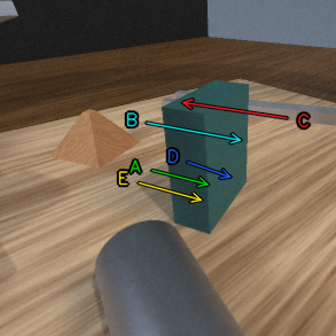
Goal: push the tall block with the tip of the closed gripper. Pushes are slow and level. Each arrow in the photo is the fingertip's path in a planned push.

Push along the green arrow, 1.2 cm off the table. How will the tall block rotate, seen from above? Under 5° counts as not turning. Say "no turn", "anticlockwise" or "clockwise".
no turn
